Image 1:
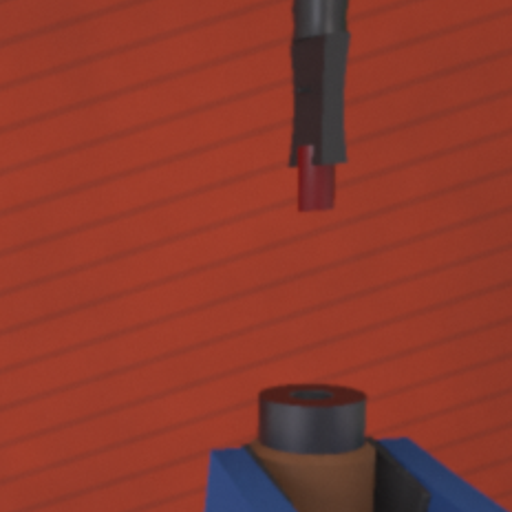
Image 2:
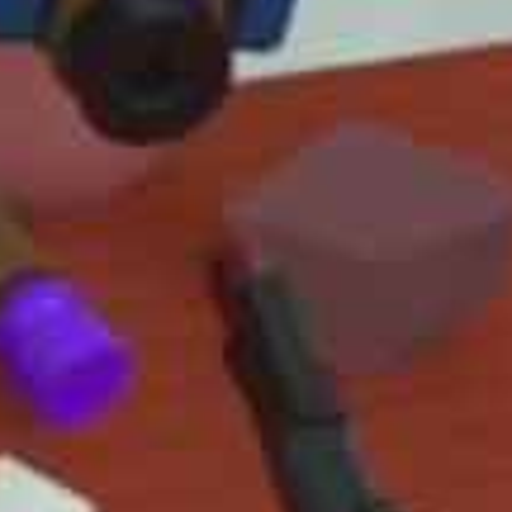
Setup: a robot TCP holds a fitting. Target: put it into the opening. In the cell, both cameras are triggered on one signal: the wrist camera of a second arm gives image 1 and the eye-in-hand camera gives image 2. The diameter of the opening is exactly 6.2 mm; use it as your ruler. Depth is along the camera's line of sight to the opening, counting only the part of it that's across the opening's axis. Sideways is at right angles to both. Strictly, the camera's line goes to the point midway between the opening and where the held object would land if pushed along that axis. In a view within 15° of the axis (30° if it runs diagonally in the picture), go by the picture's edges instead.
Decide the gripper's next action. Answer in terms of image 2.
It's lined up and straight, so slide it straight in.
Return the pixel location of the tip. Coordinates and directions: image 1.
[315, 210]
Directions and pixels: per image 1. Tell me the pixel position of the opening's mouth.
[311, 394]
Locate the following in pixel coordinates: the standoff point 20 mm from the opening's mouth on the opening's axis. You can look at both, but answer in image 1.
[314, 272]
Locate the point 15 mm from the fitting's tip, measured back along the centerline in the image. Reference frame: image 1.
[317, 109]
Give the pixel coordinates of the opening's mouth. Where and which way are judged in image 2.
[156, 83]
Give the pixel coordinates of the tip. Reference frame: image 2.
[231, 267]
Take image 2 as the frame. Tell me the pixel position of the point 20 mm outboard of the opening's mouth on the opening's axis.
[205, 203]
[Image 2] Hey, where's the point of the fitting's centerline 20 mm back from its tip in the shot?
[293, 416]
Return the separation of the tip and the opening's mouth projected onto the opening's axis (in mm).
29.6
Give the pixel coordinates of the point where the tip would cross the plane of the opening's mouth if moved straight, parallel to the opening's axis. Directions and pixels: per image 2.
[156, 83]
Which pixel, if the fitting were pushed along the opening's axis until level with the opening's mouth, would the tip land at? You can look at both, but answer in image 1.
[311, 394]
